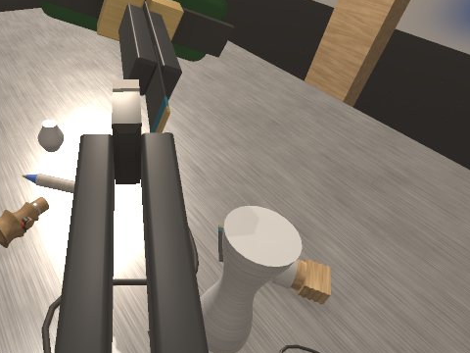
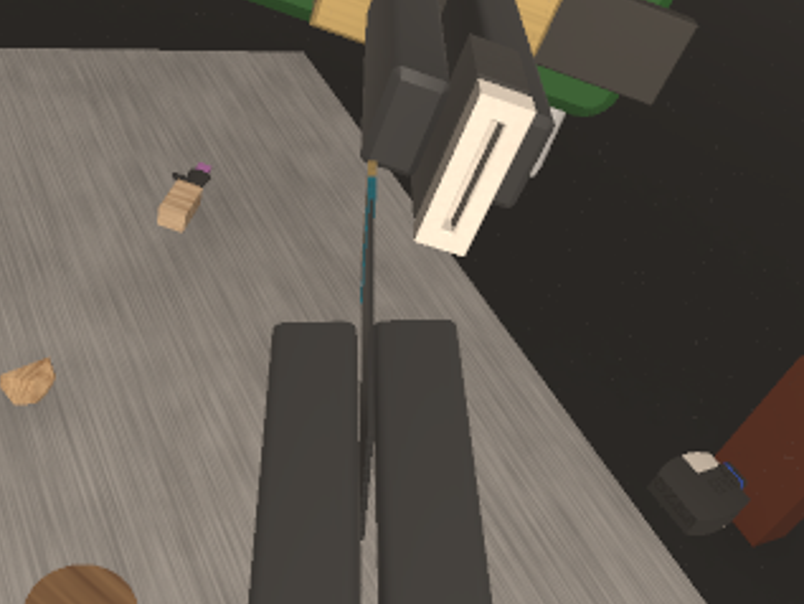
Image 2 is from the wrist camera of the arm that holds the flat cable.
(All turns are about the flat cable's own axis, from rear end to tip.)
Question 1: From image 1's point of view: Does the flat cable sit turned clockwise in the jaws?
no
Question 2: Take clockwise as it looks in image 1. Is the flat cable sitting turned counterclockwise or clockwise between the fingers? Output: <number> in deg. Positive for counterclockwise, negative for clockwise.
4
